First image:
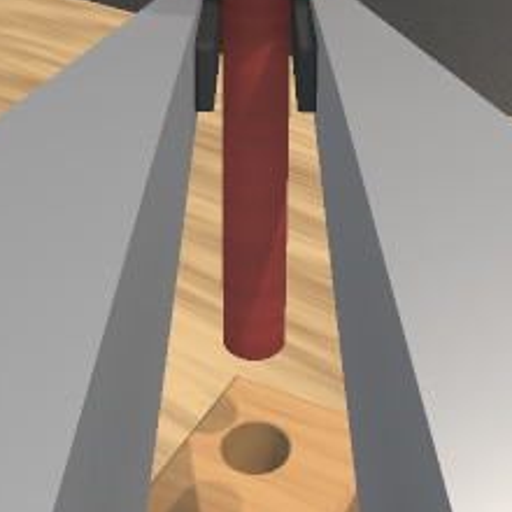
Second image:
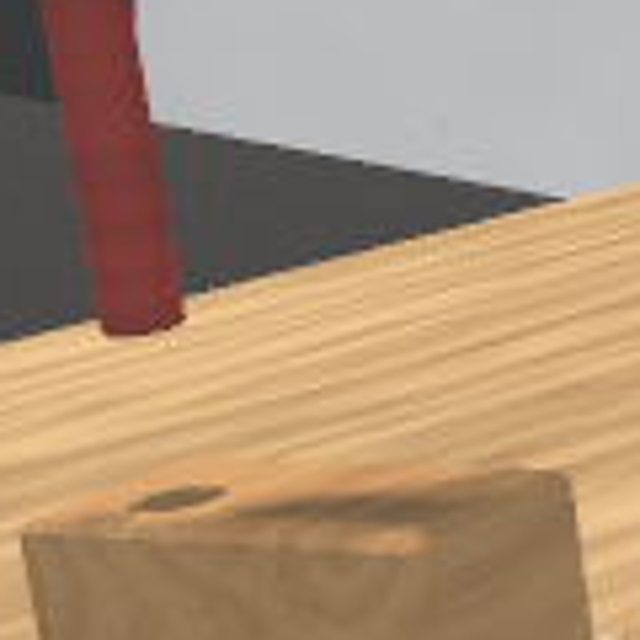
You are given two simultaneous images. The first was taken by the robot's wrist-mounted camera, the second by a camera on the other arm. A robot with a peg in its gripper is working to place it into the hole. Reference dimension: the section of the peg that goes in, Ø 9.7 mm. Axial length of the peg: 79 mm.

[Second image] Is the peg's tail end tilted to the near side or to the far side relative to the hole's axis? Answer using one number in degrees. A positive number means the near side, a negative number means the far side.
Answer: 0

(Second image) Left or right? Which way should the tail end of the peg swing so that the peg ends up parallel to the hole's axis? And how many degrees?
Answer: 0 deg
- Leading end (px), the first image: [254, 342]
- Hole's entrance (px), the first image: [255, 445]
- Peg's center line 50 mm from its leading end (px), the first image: [256, 40]
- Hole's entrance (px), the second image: [176, 498]
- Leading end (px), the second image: [144, 329]
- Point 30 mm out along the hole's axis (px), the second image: [130, 237]
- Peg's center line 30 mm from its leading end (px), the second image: [96, 60]
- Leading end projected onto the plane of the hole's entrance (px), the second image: [174, 499]
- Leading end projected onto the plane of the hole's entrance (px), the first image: [253, 445]

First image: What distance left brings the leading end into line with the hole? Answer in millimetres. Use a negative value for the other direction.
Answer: -0.3
